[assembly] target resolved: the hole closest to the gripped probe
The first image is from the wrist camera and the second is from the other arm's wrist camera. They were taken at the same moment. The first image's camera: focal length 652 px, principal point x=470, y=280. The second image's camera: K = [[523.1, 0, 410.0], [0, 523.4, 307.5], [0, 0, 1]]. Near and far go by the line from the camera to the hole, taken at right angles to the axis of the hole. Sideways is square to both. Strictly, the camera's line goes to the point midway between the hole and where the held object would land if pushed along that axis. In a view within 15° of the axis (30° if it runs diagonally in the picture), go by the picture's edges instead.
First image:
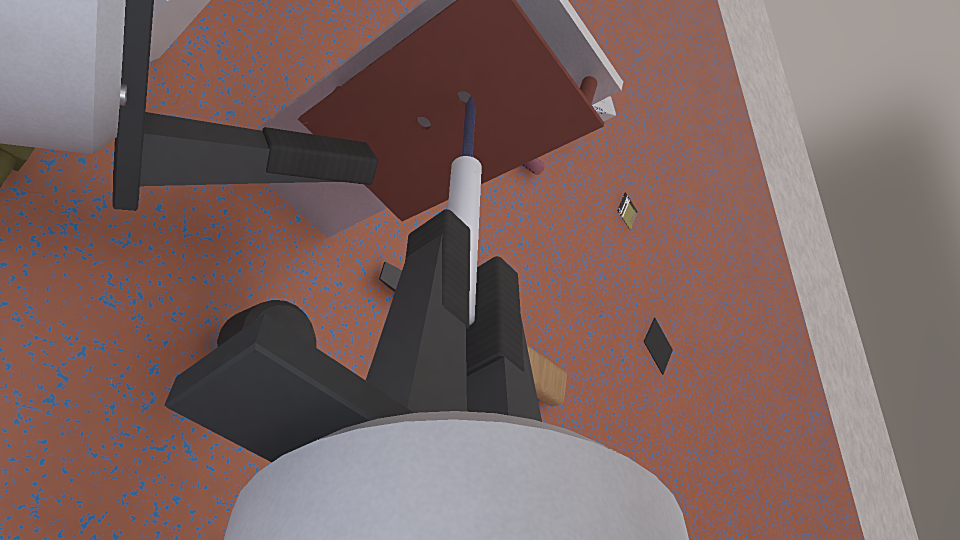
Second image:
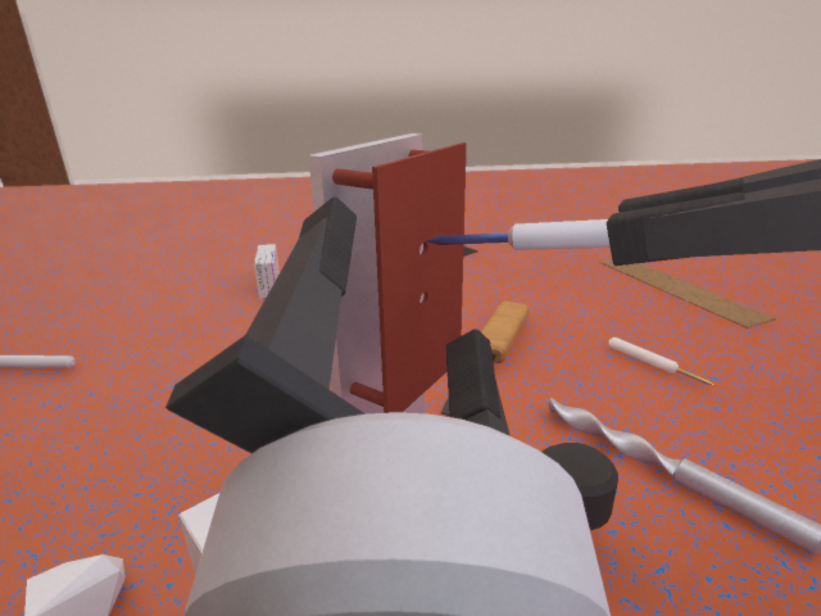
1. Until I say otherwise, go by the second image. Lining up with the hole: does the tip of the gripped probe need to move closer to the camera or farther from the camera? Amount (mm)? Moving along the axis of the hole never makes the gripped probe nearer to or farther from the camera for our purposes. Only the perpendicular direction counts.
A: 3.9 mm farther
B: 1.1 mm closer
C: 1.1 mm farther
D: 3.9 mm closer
C

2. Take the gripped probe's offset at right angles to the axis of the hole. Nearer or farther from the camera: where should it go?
farther

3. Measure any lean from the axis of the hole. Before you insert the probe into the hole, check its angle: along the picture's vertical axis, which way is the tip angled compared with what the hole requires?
Down

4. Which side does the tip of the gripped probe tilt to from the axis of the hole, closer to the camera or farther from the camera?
Closer

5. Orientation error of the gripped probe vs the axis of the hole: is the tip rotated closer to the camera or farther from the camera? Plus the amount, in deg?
Closer, 7.7 degrees
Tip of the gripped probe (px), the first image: x=471, y=96
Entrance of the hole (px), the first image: x=464, y=98
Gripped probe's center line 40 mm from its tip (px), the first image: x=464, y=191
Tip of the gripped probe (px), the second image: x=426, y=241
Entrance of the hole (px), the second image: x=423, y=249
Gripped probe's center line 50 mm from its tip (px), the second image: x=578, y=234
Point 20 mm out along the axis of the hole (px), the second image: x=475, y=259
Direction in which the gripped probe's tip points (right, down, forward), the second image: [-0.91, -0.01, 0.41]
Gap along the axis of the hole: 1.1 mm
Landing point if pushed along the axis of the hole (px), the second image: x=423, y=240
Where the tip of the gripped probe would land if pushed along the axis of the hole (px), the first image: x=472, y=94

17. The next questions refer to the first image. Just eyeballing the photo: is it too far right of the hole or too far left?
It's too far right.

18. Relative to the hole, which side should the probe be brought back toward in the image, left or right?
Left
